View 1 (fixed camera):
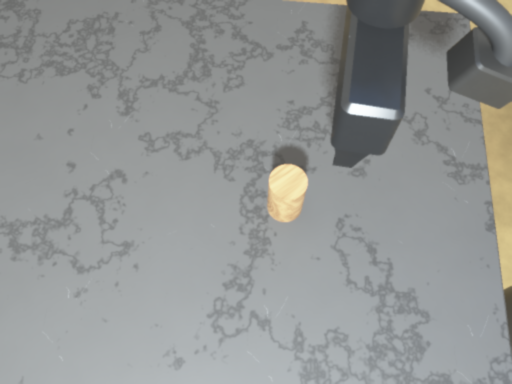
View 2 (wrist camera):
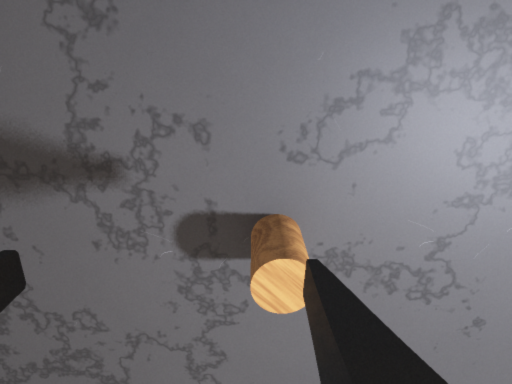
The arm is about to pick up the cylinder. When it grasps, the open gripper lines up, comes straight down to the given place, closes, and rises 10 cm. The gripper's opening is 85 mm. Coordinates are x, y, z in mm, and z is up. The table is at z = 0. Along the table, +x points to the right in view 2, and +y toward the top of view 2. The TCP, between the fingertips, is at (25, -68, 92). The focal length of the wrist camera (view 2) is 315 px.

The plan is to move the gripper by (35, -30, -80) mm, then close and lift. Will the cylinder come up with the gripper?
Yes.

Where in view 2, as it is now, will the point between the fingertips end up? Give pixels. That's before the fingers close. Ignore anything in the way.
(267, 234)

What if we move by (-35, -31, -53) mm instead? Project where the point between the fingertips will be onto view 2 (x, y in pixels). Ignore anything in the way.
(128, 262)

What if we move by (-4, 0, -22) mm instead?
(168, 238)

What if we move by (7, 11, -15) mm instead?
(195, 219)

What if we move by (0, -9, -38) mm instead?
(190, 238)

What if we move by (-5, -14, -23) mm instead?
(171, 268)
